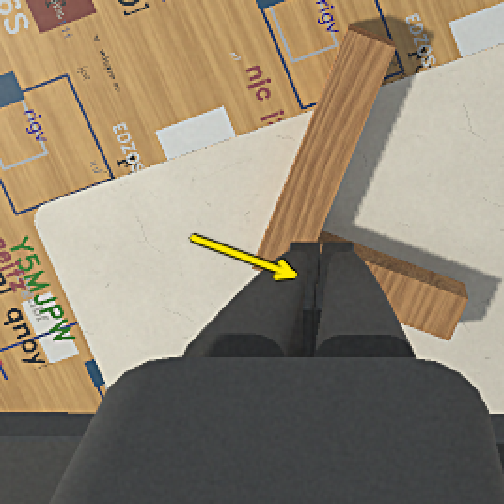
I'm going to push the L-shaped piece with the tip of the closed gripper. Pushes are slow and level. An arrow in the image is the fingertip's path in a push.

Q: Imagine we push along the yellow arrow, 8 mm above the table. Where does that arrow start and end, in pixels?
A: From [193, 237] to [293, 274]

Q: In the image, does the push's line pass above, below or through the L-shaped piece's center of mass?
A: Below it

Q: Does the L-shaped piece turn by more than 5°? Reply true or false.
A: true
